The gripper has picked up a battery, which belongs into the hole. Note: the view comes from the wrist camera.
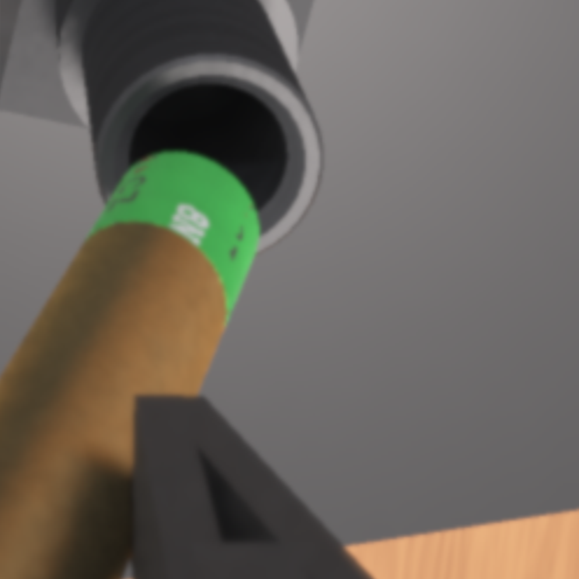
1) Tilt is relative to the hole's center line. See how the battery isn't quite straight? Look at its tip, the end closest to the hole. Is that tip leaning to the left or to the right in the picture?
Right
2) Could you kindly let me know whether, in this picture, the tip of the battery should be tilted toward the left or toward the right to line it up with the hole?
The tip should be tilted toward the left.
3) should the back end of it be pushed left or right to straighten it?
right
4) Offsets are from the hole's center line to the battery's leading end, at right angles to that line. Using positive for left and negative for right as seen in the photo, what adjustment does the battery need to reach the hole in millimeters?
-2.7 mm
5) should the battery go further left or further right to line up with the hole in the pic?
further right
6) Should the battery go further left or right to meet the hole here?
right
